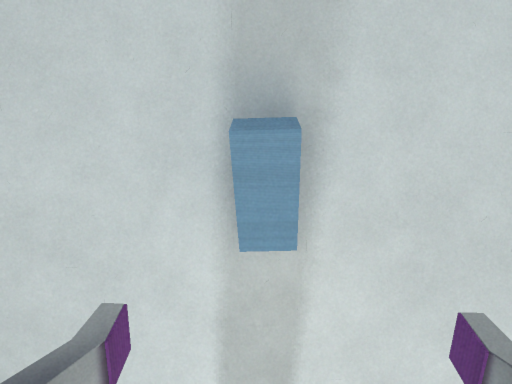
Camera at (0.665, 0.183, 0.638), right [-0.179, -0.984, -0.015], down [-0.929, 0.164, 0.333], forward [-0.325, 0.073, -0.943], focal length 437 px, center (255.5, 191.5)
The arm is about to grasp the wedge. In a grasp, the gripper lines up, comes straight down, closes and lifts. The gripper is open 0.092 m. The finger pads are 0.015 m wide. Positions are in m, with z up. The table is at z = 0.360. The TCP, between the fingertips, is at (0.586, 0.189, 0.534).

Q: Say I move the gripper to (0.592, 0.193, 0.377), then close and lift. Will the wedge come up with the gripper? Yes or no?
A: Yes

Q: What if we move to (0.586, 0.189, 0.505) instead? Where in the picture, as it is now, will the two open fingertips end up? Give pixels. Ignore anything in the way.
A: (153, 275) and (418, 282)

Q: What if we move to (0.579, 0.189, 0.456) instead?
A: (182, 231) and (383, 236)

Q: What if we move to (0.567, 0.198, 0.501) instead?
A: (144, 317) and (392, 324)
